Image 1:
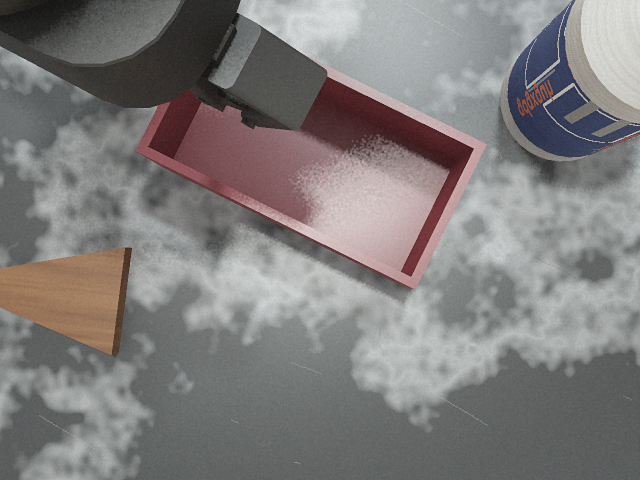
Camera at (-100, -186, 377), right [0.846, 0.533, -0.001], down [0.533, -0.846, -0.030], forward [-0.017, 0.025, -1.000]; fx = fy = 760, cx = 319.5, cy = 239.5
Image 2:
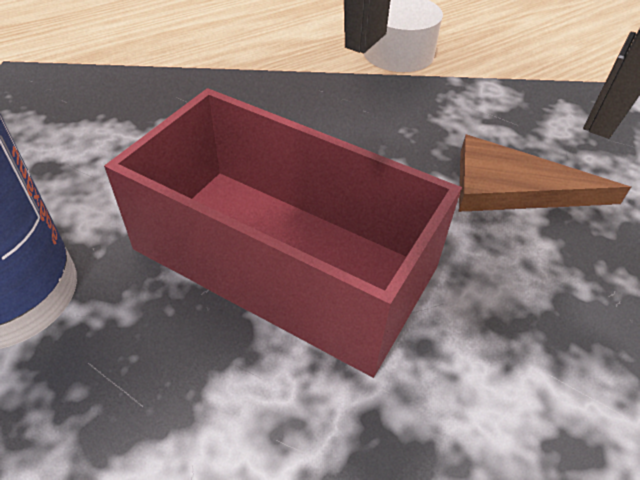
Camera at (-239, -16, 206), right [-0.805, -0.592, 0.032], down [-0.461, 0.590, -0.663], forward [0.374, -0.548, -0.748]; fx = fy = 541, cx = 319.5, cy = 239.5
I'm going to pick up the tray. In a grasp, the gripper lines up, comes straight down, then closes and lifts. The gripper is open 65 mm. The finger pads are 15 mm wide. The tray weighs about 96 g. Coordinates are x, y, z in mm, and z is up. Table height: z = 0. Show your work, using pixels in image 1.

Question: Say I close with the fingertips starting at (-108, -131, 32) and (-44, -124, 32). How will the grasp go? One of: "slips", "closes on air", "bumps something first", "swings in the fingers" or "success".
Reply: Open fingertips: (369, 151) and (498, 212)
Their height above the table: 32 mm
Way in: clear.
The fingers overlap it by 22 mm from their tips.
Width at the pads: 3 mm
Once gripped, the pads press on it head-on.
Weight: about 96 g
Center of mass: (311, 158), 66 mm horizontally from the middle of where it's gripped
The pads can hold that.
Answer: success
